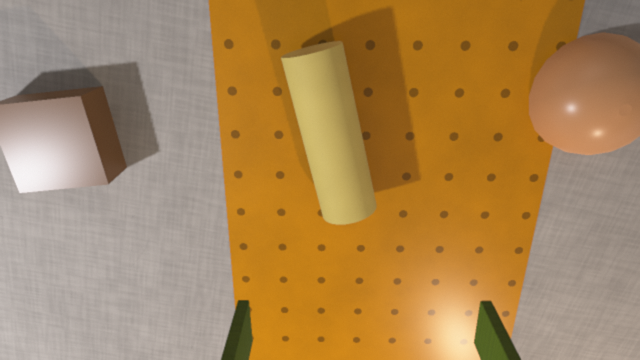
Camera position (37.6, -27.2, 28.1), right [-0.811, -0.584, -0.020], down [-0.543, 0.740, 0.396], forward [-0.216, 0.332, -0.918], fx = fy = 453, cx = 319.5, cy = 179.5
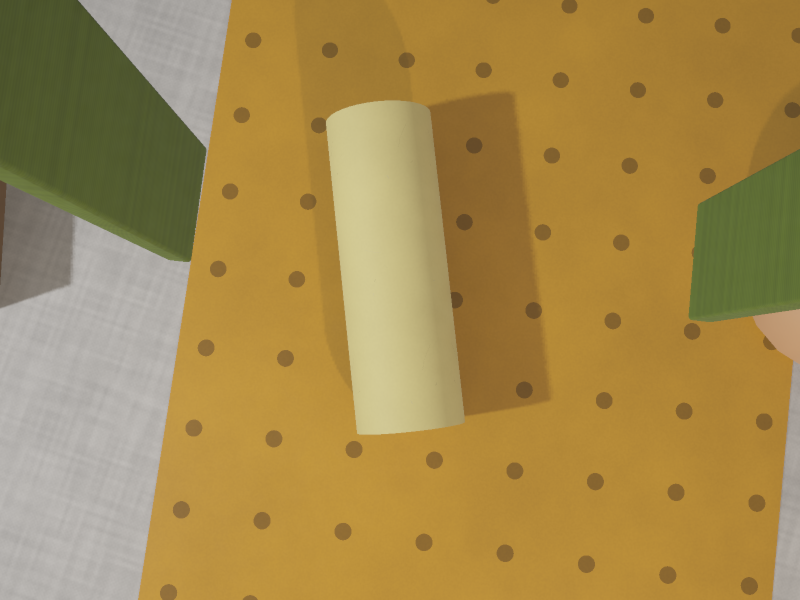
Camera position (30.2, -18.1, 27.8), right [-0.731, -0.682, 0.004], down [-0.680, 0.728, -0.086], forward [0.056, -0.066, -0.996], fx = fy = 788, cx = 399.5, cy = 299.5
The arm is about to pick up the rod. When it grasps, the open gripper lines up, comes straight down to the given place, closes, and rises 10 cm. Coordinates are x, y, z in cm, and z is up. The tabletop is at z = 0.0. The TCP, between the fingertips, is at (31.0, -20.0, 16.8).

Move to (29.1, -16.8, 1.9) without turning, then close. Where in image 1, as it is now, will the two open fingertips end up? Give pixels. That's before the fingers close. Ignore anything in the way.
(286, 208) and (395, 208)

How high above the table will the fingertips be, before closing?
1.9 cm

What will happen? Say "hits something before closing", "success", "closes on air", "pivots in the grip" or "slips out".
success

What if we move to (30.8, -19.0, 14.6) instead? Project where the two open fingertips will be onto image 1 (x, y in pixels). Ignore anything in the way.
(251, 299) and (443, 300)

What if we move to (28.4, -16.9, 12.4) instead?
(280, 325) and (441, 325)

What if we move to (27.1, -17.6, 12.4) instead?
(313, 328) and (473, 329)

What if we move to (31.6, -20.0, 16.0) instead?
(239, 294) and (454, 294)

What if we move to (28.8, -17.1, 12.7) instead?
(274, 324) and (438, 324)

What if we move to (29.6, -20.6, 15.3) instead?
(303, 298) and (507, 299)

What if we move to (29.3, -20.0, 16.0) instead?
(297, 327) and (505, 328)
